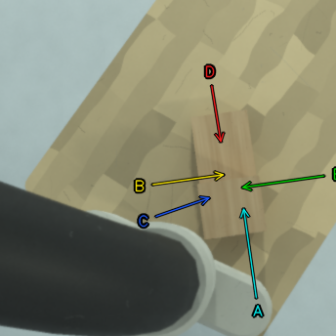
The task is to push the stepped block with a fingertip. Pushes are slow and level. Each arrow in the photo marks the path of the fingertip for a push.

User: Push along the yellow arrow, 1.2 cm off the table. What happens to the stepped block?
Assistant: It slides, and turns clockwise by about 25° (seen from above).
